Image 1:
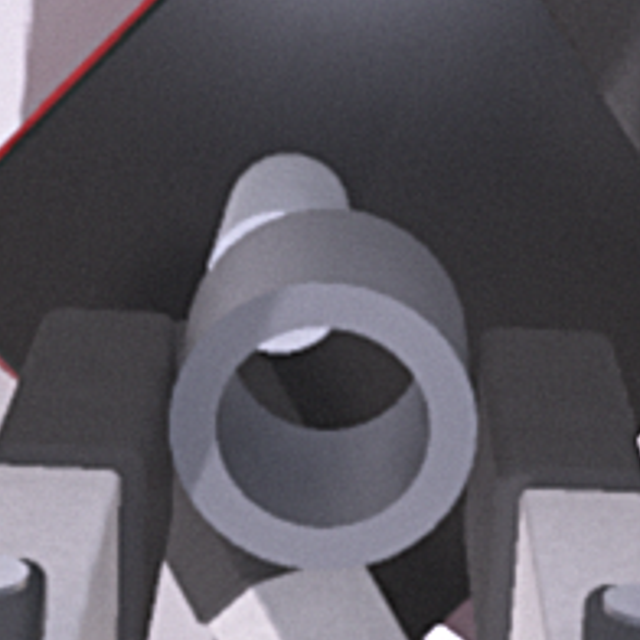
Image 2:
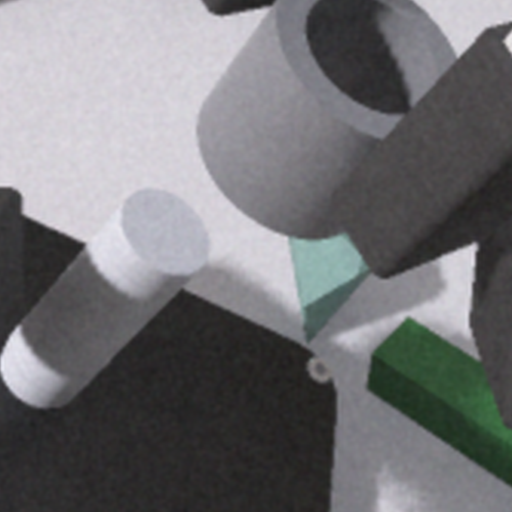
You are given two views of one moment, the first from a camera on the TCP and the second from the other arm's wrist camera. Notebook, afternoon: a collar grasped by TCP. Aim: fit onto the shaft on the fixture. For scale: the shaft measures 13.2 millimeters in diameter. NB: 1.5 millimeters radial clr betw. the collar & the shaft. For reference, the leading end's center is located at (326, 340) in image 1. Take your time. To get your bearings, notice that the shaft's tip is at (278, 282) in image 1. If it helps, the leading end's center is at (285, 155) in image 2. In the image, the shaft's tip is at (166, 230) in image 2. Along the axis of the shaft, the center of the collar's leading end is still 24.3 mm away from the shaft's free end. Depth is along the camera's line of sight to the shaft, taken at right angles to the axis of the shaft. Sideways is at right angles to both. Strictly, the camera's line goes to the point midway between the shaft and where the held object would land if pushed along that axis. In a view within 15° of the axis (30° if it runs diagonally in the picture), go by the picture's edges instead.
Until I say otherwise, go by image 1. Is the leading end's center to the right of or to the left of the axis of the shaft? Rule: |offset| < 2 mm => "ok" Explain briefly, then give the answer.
Leading end at (326, 340), shaft at (278, 282)
Gap along the axis ≈ 24.3 mm
Pushed straight on, it lands at (329, 284)
Its miss has a component of 51.0 px to the right
Scale that way ≈ 10.67 px/mm
Offset = 51.0 / 10.67 = 4.8 mm
Final answer: Right

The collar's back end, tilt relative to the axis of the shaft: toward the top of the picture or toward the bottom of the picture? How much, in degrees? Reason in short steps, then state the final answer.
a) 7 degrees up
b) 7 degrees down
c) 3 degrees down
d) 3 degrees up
Leading end at (326, 340)
20 mm back along its center line: (323, 427)
If it were straight, that would be at (324, 398)
The difference has a component of 29.8 px toward the bottom of the picture
At about 12.91 px/mm, that's 29.8 / 12.91 = 2.3 mm
Its back end leans asin(2.3 / 20) = 7° that way, so its leading end points toward the top of the picture
Final answer: b

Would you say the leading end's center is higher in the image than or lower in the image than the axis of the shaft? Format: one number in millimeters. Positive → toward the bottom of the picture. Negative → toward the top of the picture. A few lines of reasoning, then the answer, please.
Leading end at (326, 340), shaft at (278, 282)
Gap along the axis ≈ 24.3 mm
Pushed straight on, it lands at (329, 284)
Its miss has a component of 1.5 px toward the bottom of the picture
Scale that way ≈ 10.47 px/mm
Offset = 1.5 / 10.47 = 0.1 mm
Final answer: 0.1
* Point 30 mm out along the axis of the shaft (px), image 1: (267, 354)
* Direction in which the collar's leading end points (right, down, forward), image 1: [0.01, -0.31, 0.95]
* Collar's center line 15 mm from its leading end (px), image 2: (348, 81)
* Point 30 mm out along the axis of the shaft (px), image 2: (291, 94)
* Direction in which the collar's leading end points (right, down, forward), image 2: [-0.44, 0.53, 0.73]
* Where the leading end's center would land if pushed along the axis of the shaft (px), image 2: (184, 261)
